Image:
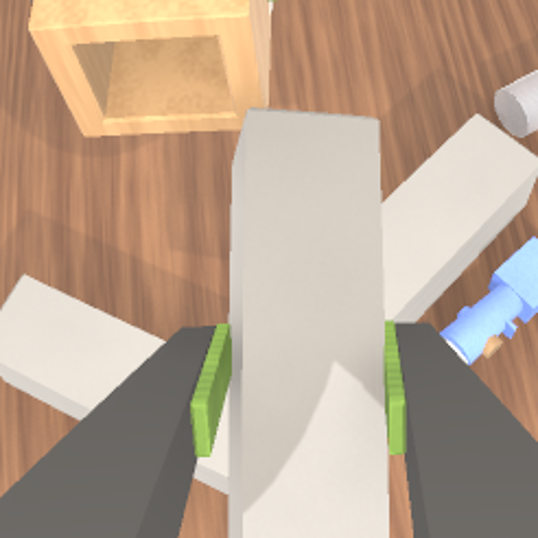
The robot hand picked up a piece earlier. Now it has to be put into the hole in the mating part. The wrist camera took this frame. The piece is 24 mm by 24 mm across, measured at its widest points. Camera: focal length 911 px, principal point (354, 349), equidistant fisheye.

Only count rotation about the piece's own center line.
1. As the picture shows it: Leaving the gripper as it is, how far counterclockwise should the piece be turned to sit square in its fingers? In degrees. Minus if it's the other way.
13
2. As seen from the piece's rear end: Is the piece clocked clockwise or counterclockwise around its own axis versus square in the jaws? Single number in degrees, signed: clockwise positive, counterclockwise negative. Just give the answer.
13
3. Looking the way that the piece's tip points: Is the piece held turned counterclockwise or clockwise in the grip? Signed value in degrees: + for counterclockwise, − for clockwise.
-13
